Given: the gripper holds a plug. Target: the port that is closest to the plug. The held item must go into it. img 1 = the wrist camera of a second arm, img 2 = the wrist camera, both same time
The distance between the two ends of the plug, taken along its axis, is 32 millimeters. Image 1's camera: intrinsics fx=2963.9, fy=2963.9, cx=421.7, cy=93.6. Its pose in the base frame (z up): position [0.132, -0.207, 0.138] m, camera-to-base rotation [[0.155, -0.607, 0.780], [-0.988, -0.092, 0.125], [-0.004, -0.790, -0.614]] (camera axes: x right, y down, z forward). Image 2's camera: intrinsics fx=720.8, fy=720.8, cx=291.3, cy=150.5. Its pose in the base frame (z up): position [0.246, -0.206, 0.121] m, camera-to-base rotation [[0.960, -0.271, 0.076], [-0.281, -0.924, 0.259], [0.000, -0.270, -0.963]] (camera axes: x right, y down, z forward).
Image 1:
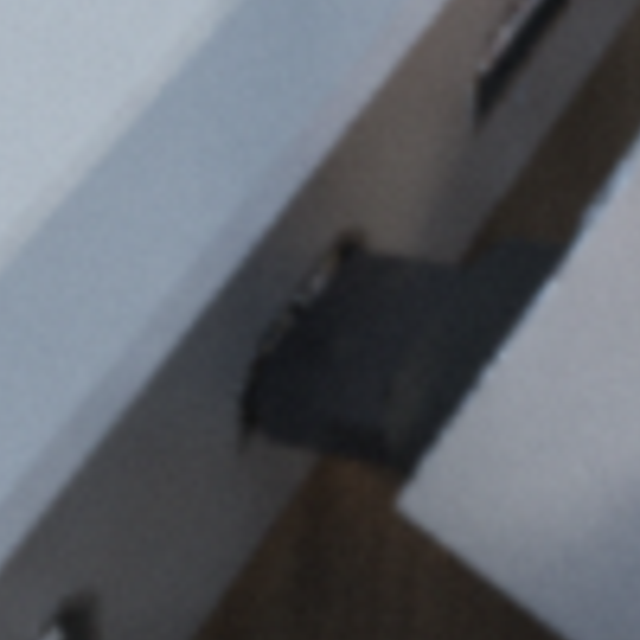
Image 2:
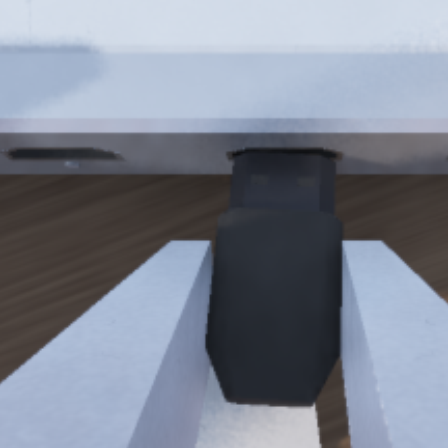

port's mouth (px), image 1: [302, 326]
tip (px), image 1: [316, 331]
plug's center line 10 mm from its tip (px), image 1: [471, 359]
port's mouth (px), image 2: [284, 153]
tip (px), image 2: [284, 159]
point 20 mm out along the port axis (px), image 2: [284, 301]
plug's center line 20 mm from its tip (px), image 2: [275, 302]
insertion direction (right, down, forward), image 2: [0.00, -0.96, 0.27]
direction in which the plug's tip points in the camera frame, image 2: [0.05, -0.88, 0.47]
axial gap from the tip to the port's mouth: 0.8 mm
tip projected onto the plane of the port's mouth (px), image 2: [284, 154]
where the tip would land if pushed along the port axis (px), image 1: [303, 327]
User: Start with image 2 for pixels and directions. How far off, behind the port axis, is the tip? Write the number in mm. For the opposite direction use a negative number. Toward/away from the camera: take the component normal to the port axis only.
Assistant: 0.1
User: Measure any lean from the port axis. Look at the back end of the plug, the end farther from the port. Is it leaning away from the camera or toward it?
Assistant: Toward it
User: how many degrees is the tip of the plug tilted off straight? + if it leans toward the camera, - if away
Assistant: -12°
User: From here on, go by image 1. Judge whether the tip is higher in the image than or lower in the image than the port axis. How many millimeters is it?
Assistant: 0.0 mm
